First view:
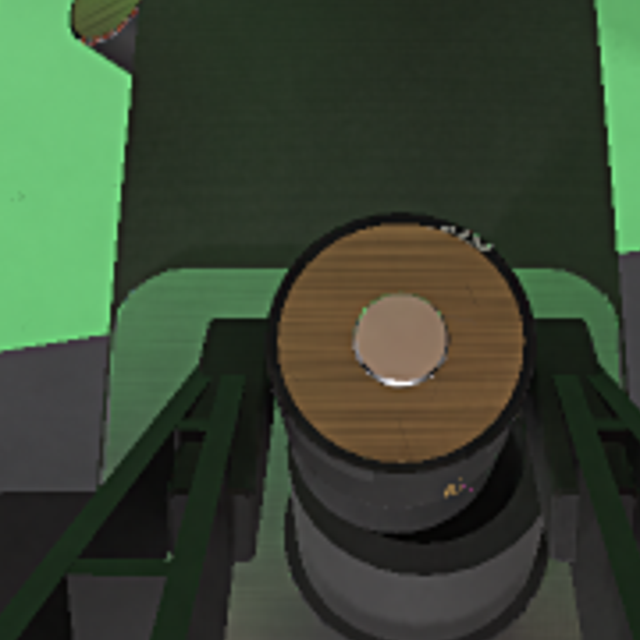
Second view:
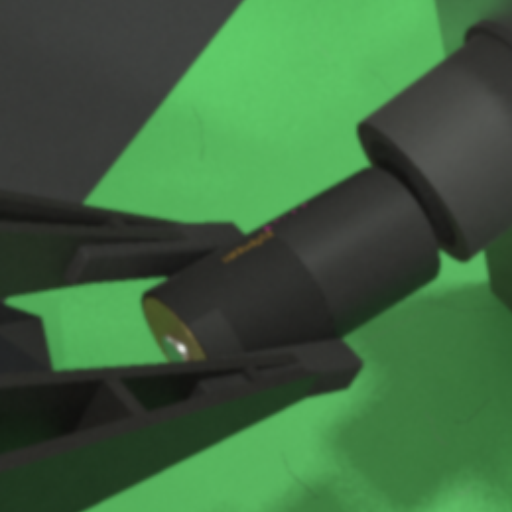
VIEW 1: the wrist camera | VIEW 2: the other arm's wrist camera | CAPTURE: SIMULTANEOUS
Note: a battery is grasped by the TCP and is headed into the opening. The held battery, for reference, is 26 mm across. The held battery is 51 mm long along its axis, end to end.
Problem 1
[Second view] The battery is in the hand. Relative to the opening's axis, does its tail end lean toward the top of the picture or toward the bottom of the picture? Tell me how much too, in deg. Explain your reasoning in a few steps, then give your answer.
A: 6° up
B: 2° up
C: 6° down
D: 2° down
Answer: Tip at x=399, y=224
50 mm back along its center line: x=182, y=354
If it were straight, that would be at x=194, y=383
The difference has a component of 30.4 px toward the top of the picture
At about 5.53 px/mm, that's 30.4 / 5.53 = 5.5 mm
Its tail end leans asin(5.5 / 50) = 6° that way, so its tip points toward the bottom of the picture
So: A

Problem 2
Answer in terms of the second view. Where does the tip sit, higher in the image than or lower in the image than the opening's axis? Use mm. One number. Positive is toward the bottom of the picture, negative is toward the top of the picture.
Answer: 3.1

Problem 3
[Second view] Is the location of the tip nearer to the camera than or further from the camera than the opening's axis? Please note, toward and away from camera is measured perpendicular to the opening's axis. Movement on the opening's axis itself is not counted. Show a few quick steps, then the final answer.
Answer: The second view: tip at x=399, y=224, opening at x=412, y=194
The first view: tip at x=395, y=430, opening at x=423, y=447
Let g be the gap along the axis, d the offset away from the second view's camera, and s the offset downward in the second view
s ≈ 3.1 mm
In the second view it looks 5.8 mm out along the axis: 0.97 g + 0.23 d = 5.8
In the first view it looks 2.0 mm out along the axis: 0.4 g + 0.85 d + 0.36 s = 2.0
Solving: g = 6.5 mm, d = -2.0 mm
So: Nearer

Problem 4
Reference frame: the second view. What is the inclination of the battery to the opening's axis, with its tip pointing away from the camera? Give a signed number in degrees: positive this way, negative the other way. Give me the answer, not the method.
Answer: 13
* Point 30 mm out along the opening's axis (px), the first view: x=429, y=342
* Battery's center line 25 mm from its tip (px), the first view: x=397, y=391
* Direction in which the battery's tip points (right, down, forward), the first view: [0.00, 0.22, 0.97]
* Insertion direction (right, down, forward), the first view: [0.00, 0.45, 0.89]
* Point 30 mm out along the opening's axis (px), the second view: x=294, y=285
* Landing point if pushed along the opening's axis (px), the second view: x=424, y=205
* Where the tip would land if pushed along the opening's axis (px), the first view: x=394, y=450

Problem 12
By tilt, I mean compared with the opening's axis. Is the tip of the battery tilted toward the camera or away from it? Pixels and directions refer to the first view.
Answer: away

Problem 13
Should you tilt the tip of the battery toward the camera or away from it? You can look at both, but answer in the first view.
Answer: toward
